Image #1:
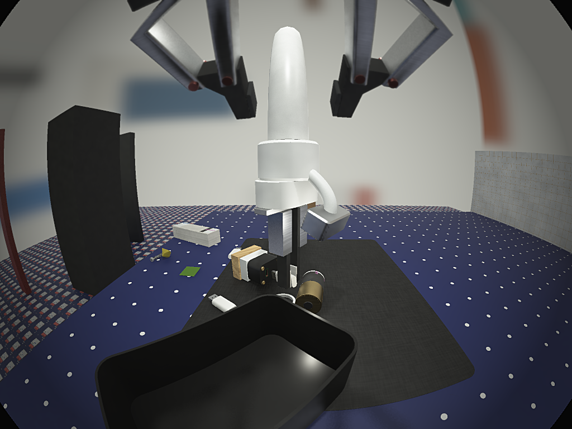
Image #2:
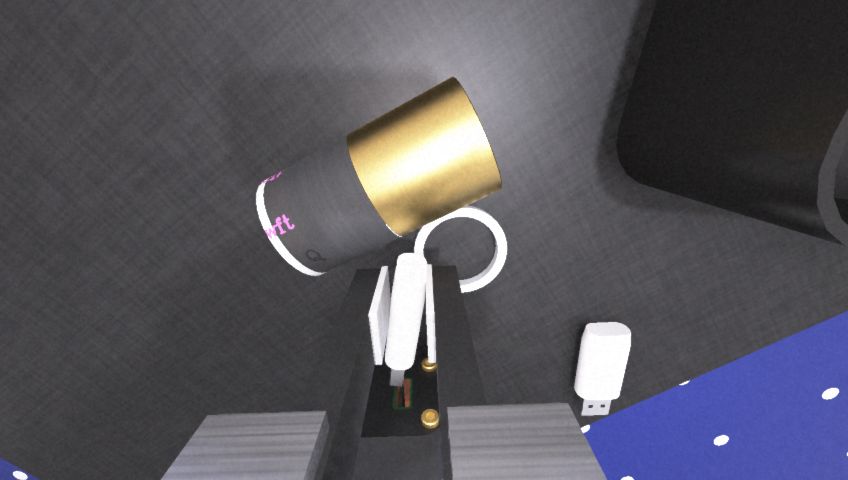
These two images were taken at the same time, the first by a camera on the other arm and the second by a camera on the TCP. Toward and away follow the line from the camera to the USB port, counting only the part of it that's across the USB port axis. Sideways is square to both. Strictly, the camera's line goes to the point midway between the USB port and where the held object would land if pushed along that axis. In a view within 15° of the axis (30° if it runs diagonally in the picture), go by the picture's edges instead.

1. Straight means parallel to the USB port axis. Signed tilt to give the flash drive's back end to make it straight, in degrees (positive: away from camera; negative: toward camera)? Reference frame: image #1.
+13°

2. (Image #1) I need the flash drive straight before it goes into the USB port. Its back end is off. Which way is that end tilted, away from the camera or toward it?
Toward the camera.

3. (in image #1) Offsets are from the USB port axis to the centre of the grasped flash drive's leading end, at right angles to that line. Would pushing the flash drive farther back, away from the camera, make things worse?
Yes

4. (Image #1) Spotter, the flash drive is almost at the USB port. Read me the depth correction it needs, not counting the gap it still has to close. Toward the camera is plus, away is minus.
+0.8 mm

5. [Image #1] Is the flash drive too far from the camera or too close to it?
Too far from the camera, by 0.8 mm.

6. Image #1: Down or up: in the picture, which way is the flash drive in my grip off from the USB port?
up

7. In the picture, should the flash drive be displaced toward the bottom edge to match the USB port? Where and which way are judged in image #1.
Yes
